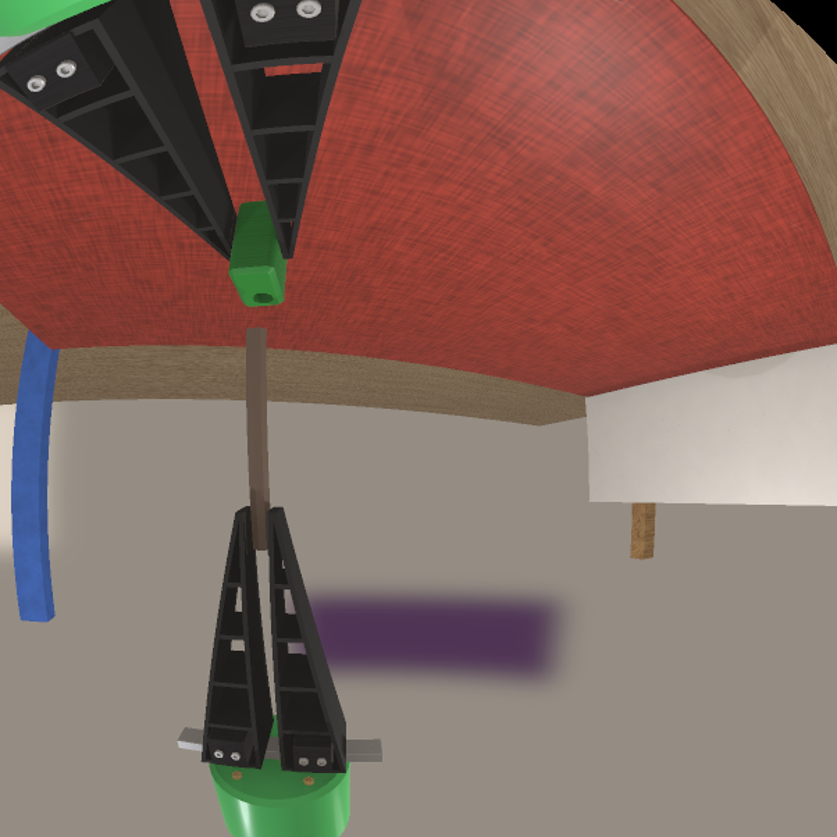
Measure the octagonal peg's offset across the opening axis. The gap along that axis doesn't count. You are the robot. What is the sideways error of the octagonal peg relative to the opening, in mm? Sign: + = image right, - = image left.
-1.5 mm
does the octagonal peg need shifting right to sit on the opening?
yes
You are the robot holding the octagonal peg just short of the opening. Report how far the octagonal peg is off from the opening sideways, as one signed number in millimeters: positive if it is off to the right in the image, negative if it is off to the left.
-1.5 mm
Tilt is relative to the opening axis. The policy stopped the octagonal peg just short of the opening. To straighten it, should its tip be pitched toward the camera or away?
Its tip should be pitched away from the camera.
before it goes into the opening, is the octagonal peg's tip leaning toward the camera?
yes
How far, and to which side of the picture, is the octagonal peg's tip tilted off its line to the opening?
4° to the left
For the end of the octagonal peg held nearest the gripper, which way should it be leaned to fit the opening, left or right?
left
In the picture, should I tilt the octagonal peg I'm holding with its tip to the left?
No
